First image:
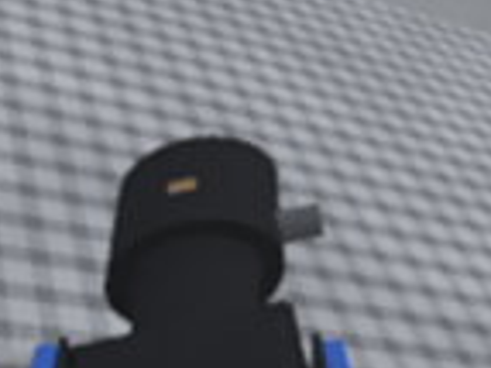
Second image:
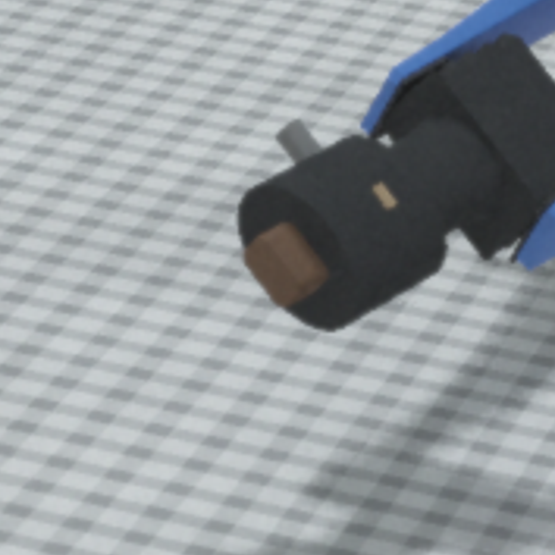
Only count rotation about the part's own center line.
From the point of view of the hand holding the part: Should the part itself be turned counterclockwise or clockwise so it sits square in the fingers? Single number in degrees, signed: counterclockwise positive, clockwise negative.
-14
